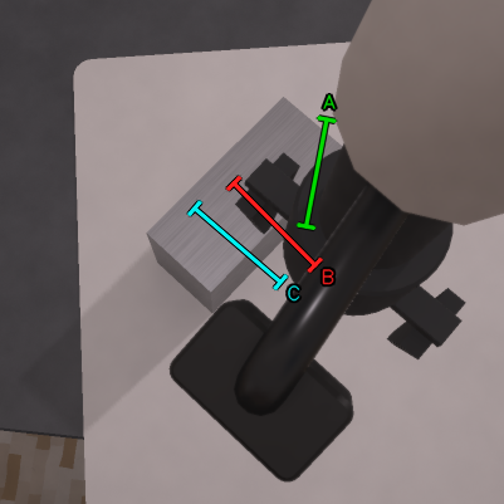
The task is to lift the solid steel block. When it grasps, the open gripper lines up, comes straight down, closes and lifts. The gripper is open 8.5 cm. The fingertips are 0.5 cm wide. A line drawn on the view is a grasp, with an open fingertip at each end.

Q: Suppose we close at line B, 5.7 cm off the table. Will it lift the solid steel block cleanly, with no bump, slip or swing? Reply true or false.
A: false
